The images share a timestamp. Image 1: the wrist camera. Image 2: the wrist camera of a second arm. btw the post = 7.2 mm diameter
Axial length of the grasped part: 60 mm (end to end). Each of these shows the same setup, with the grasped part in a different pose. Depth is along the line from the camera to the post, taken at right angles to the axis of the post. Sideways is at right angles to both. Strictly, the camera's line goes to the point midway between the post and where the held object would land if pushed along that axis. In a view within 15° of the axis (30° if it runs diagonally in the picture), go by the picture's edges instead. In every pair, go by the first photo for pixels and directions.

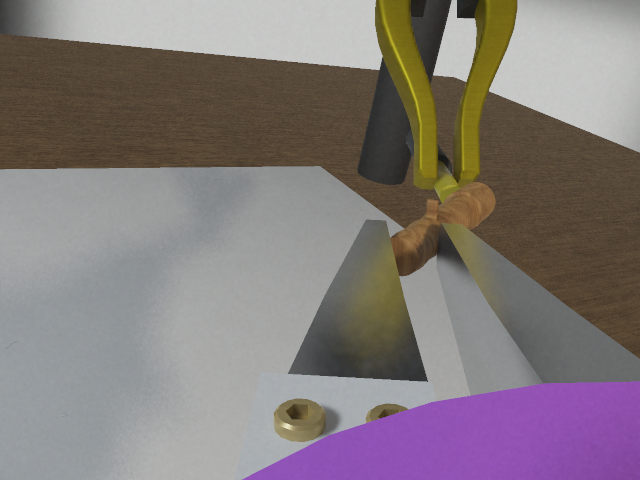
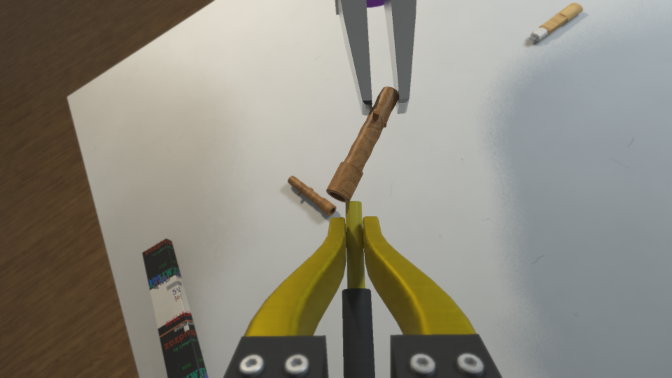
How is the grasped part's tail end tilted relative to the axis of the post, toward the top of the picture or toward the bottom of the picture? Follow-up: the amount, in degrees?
1° up
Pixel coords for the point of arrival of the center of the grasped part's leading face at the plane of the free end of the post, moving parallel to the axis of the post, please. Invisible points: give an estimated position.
(474, 197)
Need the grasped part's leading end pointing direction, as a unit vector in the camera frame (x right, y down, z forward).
[0.50, -0.26, 0.83]
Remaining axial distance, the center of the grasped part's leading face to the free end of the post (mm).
3.5 mm

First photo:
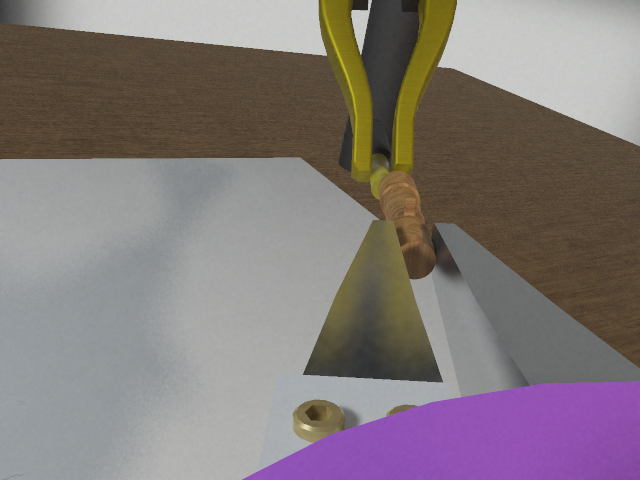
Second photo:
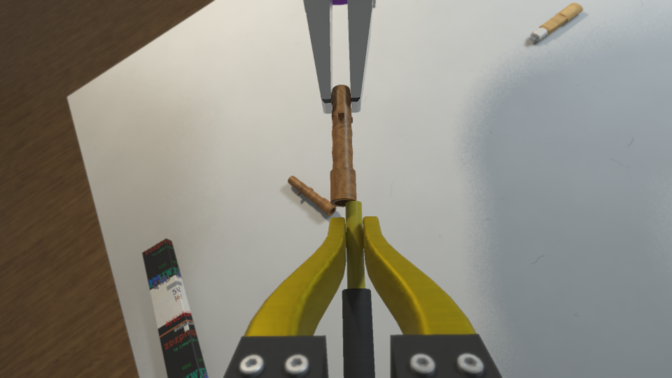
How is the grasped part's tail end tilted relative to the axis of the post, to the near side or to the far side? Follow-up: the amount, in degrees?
0°
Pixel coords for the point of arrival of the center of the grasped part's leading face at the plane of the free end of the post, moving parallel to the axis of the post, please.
(396, 188)
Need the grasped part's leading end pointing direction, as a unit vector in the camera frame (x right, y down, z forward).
[0.05, -0.34, 0.94]
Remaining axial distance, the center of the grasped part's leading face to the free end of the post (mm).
0.2 mm

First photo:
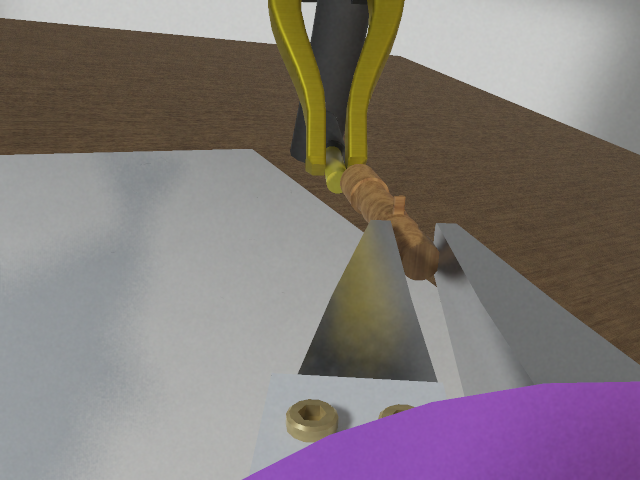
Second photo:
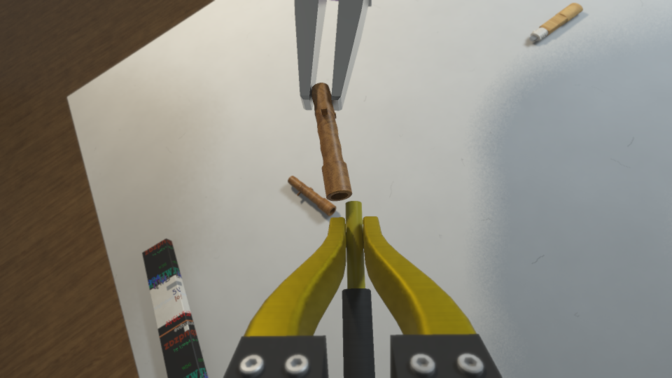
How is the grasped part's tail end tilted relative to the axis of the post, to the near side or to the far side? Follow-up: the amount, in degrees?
4° to the far side
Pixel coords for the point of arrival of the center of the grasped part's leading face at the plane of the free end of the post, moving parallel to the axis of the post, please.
(357, 179)
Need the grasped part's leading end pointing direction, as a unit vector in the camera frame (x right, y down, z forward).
[-0.18, -0.38, 0.91]
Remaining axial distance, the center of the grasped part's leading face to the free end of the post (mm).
3.0 mm

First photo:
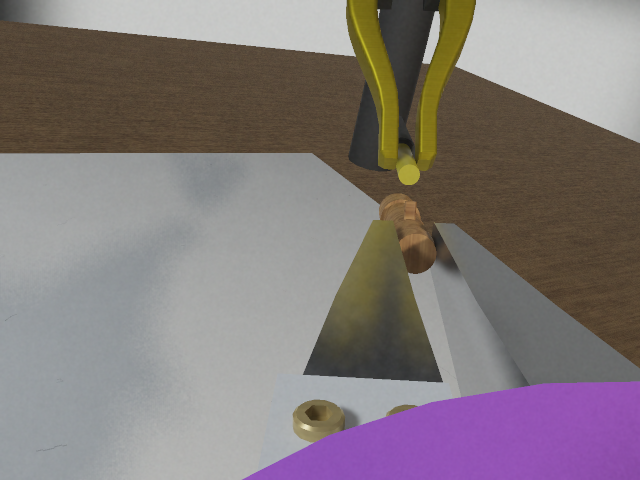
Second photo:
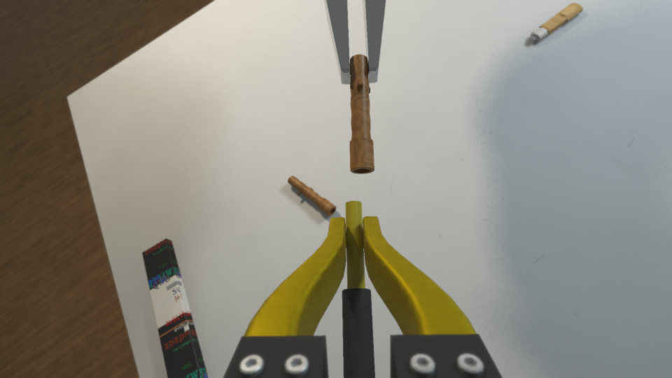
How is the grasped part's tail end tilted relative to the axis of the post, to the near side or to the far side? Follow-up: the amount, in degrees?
8° to the near side
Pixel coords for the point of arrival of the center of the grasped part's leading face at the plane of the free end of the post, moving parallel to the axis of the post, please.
(393, 194)
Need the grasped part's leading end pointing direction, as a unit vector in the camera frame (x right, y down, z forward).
[0.05, -0.20, 0.98]
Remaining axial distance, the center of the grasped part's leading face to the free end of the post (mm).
18.6 mm

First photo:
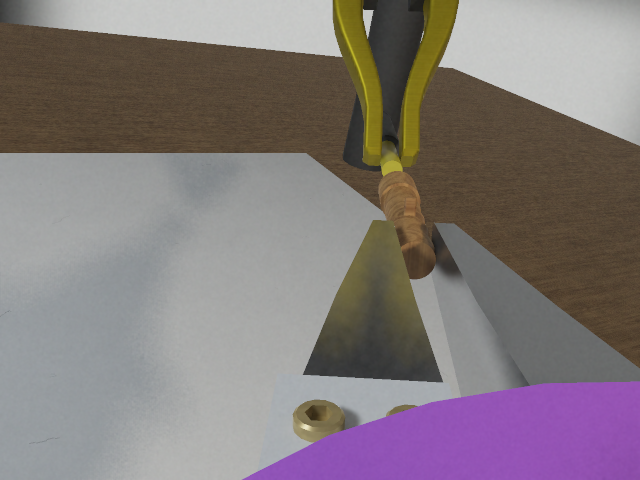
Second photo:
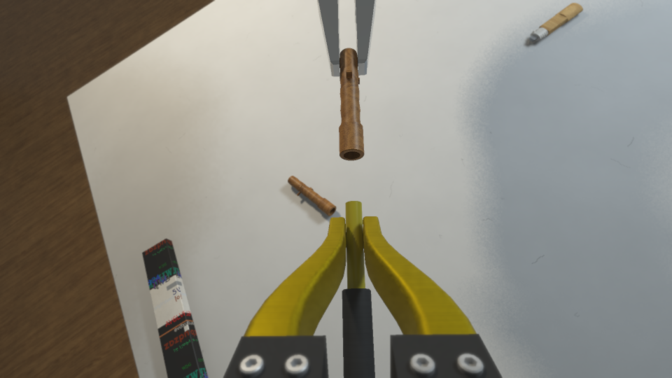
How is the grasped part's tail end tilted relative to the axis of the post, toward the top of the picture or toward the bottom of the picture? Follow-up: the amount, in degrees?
0°
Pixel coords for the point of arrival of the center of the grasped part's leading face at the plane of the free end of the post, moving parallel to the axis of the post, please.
(392, 170)
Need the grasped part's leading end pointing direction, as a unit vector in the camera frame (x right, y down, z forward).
[0.05, -0.34, 0.94]
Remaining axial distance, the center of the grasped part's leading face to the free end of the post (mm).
23.4 mm

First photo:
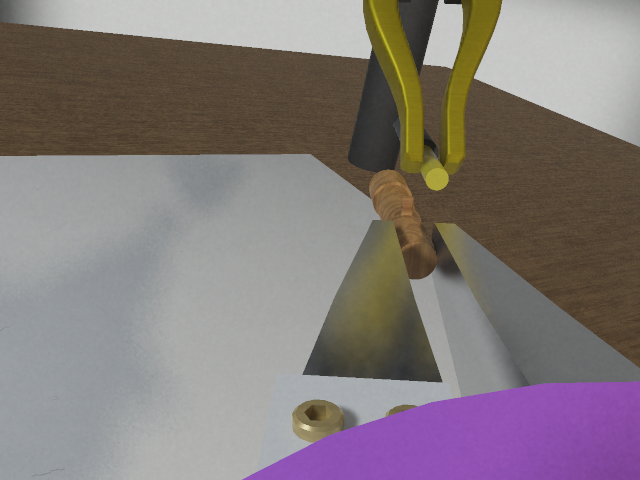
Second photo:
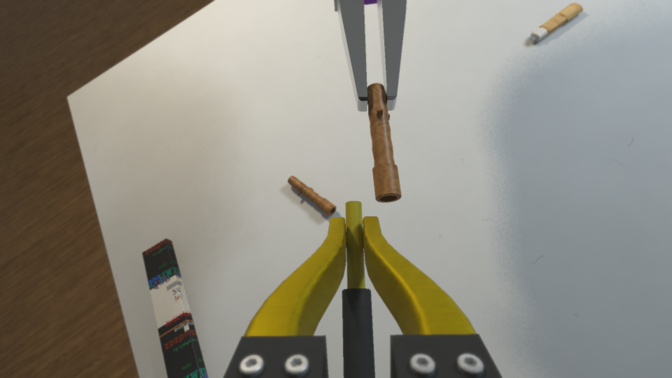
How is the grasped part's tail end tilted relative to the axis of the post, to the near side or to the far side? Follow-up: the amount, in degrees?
1° to the far side
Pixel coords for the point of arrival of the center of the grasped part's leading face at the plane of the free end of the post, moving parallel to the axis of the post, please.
(386, 185)
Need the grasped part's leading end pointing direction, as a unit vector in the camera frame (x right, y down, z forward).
[-0.01, -0.35, 0.94]
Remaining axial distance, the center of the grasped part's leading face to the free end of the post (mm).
2.7 mm
